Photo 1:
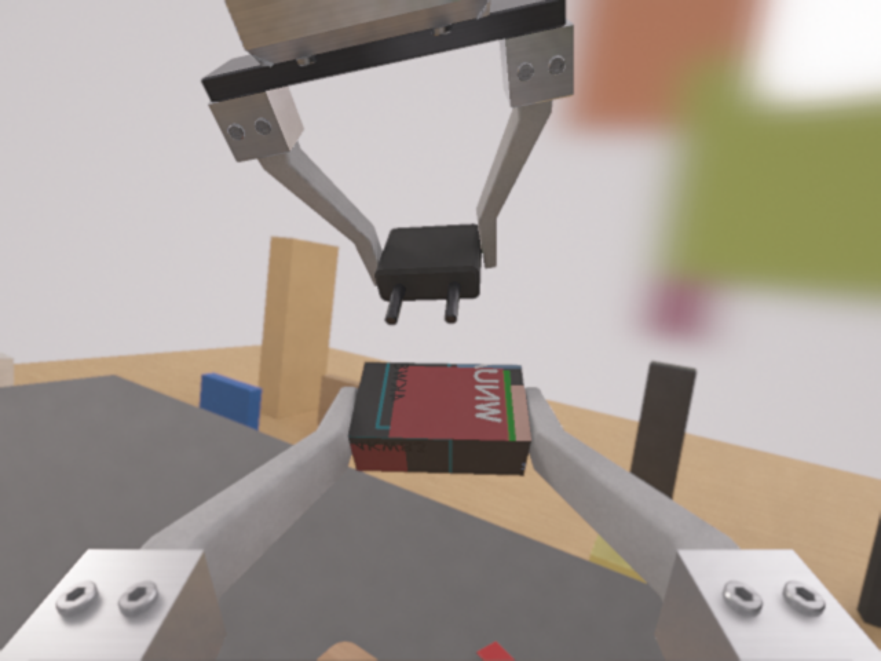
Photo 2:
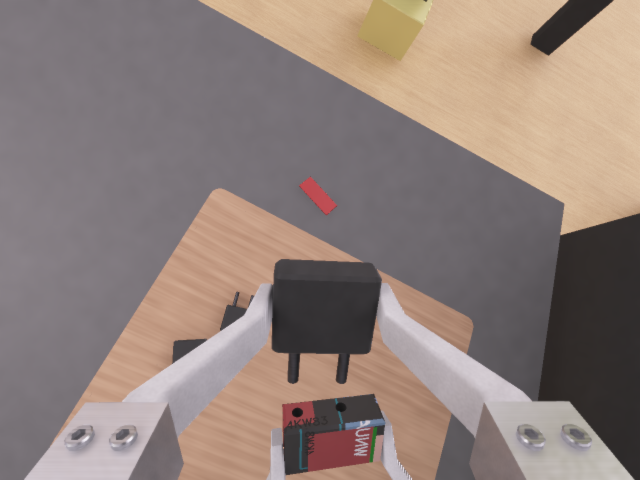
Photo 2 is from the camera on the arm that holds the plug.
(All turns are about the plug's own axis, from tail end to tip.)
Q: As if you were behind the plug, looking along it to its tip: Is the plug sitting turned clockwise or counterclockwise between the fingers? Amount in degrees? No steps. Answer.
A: 4 degrees counterclockwise
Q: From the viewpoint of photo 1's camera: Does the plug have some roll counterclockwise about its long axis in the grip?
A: no
